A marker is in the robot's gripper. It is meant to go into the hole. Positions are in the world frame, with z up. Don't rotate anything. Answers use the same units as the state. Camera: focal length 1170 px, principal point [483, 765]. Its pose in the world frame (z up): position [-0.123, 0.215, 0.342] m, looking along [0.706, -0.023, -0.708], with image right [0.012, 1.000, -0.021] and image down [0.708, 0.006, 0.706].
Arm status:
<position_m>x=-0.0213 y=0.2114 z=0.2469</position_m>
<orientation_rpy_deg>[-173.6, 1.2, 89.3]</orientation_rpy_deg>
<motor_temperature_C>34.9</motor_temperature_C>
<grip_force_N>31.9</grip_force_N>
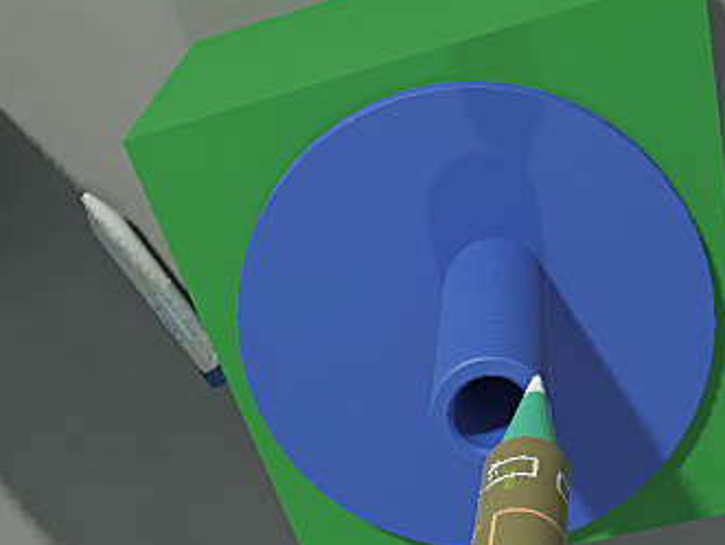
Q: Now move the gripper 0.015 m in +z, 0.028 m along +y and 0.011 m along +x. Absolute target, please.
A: x=-0.0103 y=0.2394 z=0.2619

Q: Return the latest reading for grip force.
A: 31.9 N
